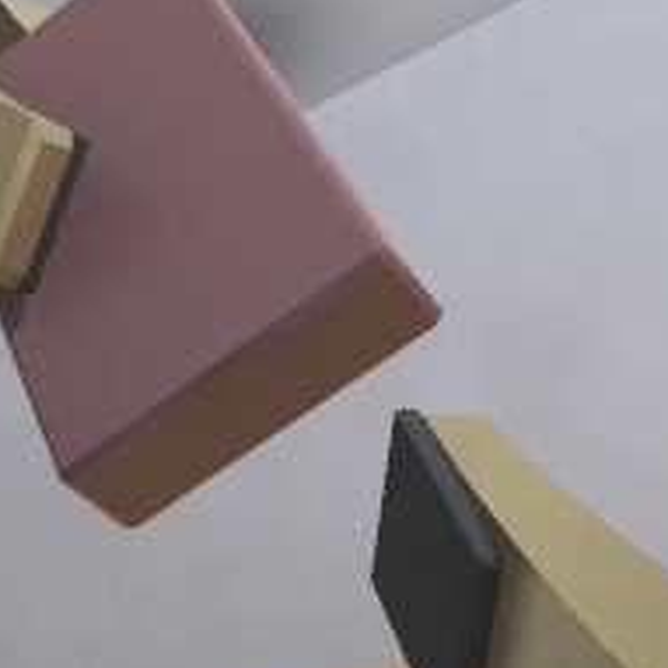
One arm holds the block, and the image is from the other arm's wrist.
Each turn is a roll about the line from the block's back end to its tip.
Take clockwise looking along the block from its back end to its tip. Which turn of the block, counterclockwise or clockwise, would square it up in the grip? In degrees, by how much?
Clockwise, 22°

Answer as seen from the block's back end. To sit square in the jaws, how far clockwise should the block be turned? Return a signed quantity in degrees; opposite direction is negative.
22

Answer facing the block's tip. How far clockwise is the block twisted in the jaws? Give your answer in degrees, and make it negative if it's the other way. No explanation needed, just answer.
22
